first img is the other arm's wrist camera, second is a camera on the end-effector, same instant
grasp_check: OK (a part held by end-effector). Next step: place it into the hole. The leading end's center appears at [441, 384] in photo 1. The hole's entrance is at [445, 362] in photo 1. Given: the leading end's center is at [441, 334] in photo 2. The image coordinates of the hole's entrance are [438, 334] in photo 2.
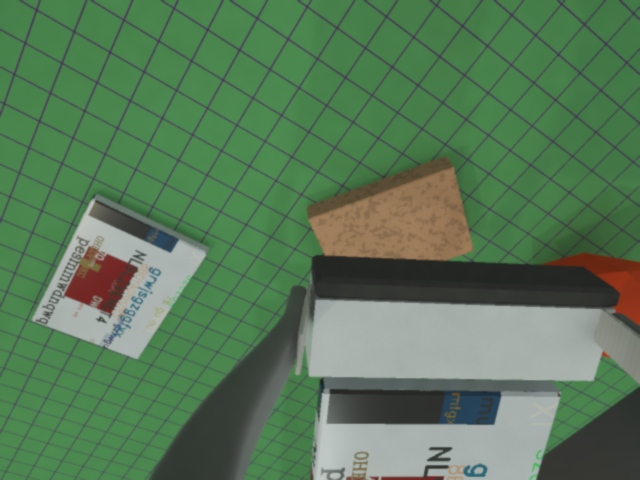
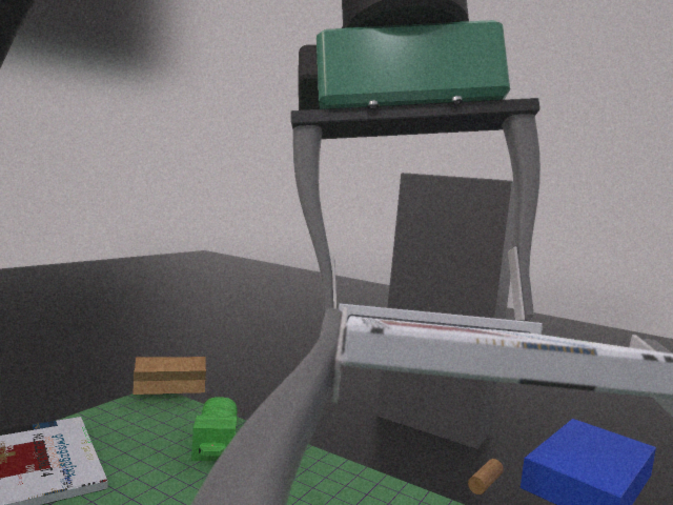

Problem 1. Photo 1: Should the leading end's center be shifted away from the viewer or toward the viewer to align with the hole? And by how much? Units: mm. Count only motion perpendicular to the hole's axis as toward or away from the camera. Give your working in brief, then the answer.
Leading end at [441, 384], hole at [445, 362]
Gap along the axis ≈ 7.0 mm
Pushed straight in, it lands at [446, 362]
Its miss has a component of 0.3 px toward the viewer
Scale that way ≈ 1.96 px/mm
Offset = 0.3 / 1.96 = 0.2 mm
Final answer: 0.2 mm away

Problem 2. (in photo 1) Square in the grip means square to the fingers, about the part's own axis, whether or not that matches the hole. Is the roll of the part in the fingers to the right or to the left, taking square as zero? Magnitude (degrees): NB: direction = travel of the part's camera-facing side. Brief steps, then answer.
Across its leading end, its midline runs from [322, 382] to [554, 386]
Square in the fingers, that would run from [322, 382] to [554, 386]
So it's rolled about 0°
Final answer: 0°

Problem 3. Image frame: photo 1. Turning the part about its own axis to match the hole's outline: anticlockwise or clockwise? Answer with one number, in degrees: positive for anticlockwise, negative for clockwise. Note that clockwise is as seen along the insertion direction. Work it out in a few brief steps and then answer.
Across its leading end, its midline runs from [322, 382] to [554, 386]
Matched to the hole, that would run from [322, 382] to [554, 386]
So it's rolled about 0°
Final answer: 0

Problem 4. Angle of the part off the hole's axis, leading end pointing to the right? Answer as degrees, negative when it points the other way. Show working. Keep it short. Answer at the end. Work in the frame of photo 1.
Leading end at [441, 384]
30 mm back along its center line: [424, 471]
If it were straight, that would be at [424, 471]
The difference has a component of 0.1 px to the left
At about 3.6 px/mm, that's 0.1 / 3.6 = 0.0 mm
Its tail end leans asin(0.0 / 30) = 0° that way
Final answer: 0
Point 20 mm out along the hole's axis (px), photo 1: [433, 423]
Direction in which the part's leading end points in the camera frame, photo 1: [0.08, -0.94, -0.34]
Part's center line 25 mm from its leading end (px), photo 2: [455, 339]
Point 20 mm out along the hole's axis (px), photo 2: [448, 337]
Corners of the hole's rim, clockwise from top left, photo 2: [347, 313], [532, 331], [531, 355], [345, 337]
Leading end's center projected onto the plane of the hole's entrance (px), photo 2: [438, 333]
